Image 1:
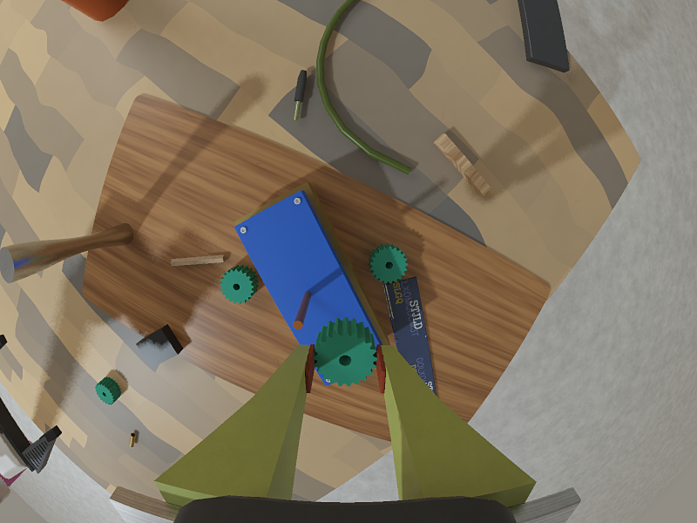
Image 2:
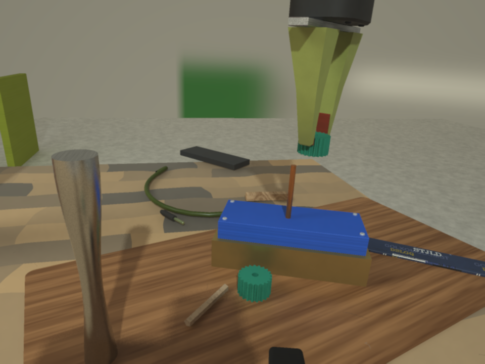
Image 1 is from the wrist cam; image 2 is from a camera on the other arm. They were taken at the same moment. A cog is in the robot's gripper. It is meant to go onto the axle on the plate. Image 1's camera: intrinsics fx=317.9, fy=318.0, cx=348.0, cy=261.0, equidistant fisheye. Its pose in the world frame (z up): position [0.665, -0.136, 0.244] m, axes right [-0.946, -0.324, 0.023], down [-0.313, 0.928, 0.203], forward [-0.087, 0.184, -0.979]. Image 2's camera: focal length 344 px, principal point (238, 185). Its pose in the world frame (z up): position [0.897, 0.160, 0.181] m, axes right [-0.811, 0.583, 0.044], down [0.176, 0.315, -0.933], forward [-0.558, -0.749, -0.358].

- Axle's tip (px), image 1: (297, 325)
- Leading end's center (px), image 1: (345, 343)
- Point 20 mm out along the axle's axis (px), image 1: (292, 341)
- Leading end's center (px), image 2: (312, 152)
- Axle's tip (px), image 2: (293, 165)
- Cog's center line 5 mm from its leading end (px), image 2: (313, 147)
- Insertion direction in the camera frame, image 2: [-0.04, 0.93, 0.36]
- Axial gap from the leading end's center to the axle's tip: 8.8 mm
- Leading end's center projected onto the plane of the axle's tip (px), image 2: (311, 160)
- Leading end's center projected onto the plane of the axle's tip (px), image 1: (345, 336)
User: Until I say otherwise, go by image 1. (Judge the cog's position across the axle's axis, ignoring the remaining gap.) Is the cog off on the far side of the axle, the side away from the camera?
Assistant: Yes
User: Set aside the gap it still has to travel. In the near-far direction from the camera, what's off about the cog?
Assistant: It's too far from the camera.
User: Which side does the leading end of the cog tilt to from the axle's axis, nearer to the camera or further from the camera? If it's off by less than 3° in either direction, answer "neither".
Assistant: neither
